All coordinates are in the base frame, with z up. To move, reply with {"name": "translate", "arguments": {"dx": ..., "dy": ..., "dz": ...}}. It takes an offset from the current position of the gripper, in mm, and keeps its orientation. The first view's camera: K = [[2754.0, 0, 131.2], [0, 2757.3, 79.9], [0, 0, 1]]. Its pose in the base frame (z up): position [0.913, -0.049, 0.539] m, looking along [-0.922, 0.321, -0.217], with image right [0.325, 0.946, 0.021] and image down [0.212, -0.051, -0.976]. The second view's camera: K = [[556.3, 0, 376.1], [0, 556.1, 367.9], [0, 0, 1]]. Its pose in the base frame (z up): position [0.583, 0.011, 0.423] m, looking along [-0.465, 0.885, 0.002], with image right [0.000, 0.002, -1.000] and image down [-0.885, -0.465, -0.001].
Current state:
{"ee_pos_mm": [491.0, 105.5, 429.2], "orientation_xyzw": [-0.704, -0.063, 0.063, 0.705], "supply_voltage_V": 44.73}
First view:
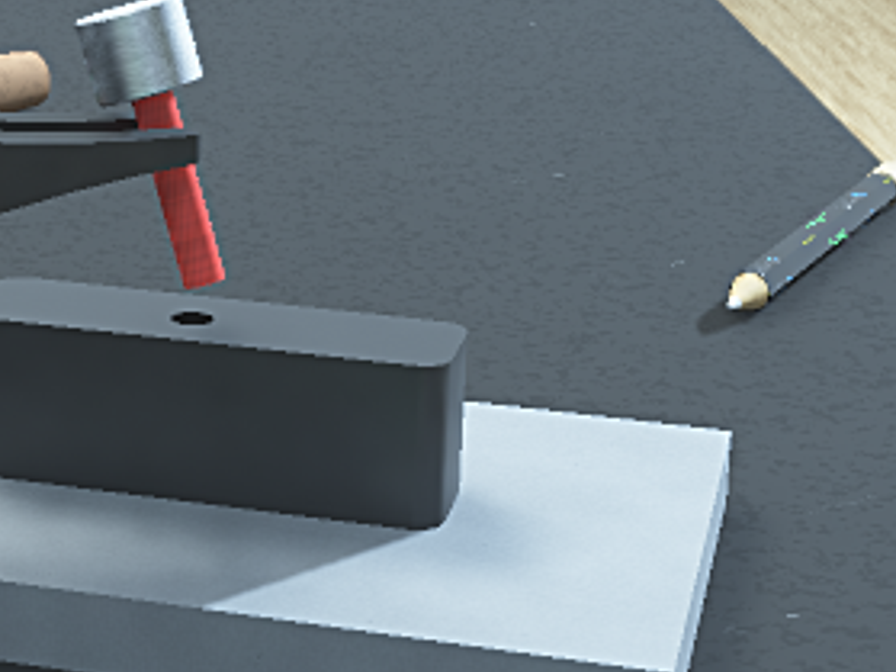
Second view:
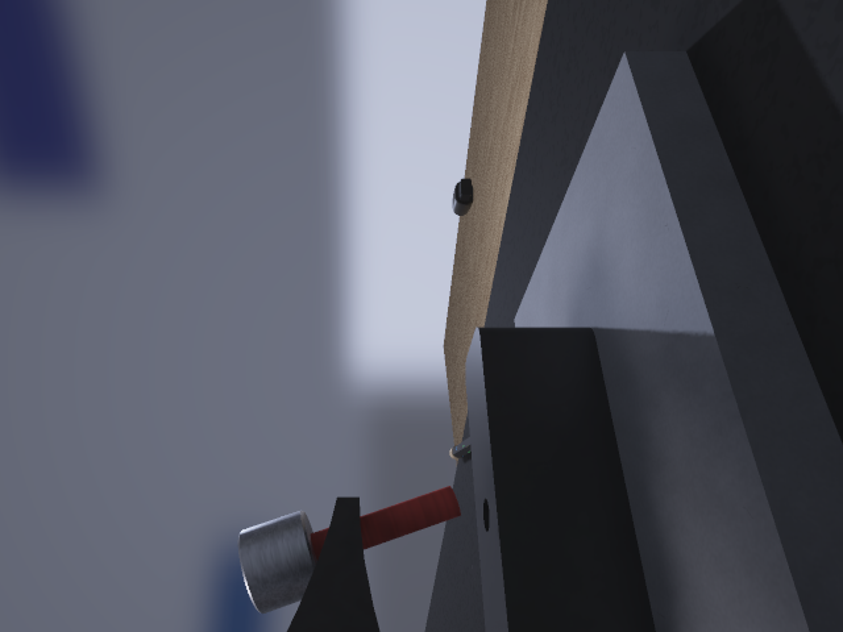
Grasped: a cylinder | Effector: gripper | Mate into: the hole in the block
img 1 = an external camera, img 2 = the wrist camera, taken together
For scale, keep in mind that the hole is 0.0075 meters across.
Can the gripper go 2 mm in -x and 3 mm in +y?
{"name": "translate", "arguments": {"dx": -2.0, "dy": 3.0, "dz": 0.0}}
